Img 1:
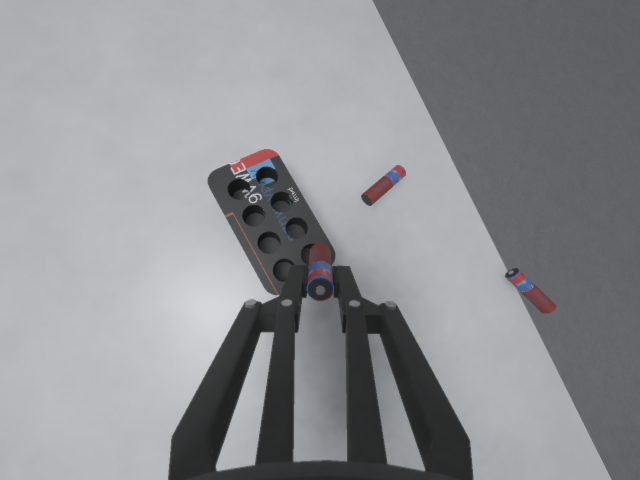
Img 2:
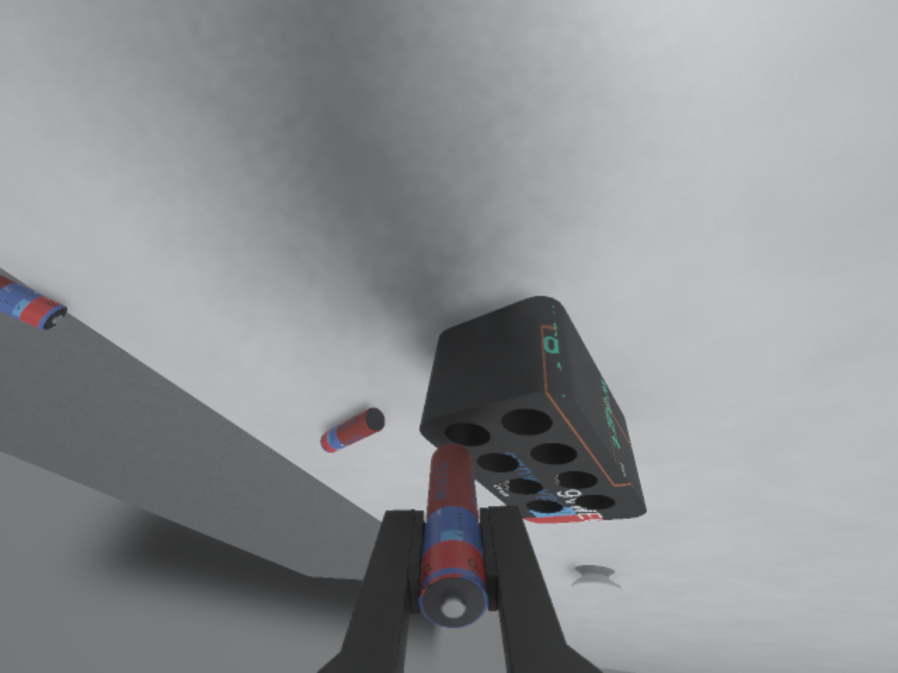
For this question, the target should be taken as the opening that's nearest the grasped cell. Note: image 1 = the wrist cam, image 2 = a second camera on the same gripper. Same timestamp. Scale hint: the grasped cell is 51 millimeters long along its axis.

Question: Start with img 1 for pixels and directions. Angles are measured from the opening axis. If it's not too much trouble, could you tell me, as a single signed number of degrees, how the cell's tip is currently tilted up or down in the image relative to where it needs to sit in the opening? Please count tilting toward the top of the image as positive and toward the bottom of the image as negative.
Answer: +31°
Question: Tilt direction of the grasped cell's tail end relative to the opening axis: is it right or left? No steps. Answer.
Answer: Left
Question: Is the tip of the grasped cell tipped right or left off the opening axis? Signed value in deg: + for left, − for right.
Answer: -8
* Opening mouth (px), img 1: [312, 254]
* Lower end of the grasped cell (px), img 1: [320, 252]
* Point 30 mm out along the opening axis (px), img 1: [318, 247]
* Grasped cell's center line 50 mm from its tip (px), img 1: [320, 289]
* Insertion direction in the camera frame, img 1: [-0.16, 0.20, 0.97]
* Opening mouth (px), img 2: [467, 435]
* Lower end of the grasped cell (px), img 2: [451, 462]
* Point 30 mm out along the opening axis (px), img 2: [457, 524]
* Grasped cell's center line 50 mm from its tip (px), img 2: [453, 603]
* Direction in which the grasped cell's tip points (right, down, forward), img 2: [0.00, -0.24, 0.97]
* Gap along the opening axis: 11 mm
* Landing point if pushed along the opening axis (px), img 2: [455, 434]
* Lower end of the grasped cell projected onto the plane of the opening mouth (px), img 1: [317, 254]
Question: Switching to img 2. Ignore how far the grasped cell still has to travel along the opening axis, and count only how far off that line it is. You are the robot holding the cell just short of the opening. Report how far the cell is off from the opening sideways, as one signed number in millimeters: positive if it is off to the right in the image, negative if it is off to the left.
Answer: -4 mm
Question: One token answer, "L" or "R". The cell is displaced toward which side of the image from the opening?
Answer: L
